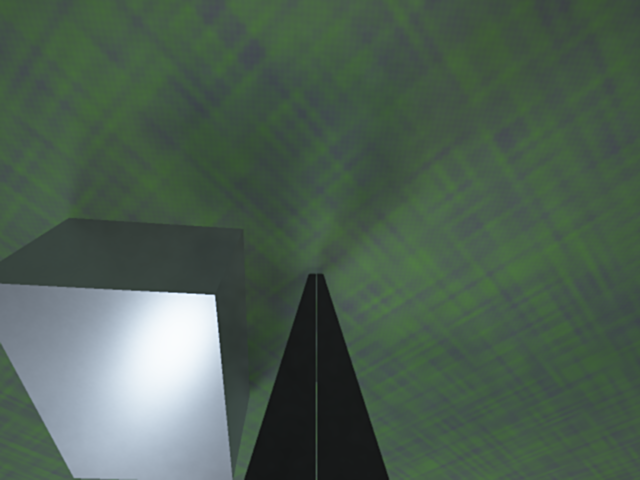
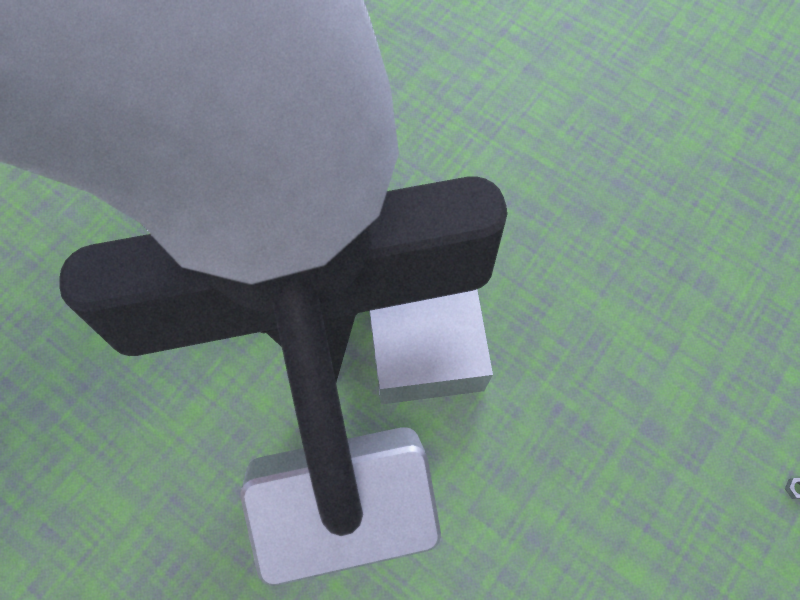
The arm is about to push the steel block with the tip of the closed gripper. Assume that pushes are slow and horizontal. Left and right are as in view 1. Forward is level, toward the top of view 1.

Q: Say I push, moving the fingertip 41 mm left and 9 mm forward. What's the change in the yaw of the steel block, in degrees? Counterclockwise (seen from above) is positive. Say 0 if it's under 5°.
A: 22
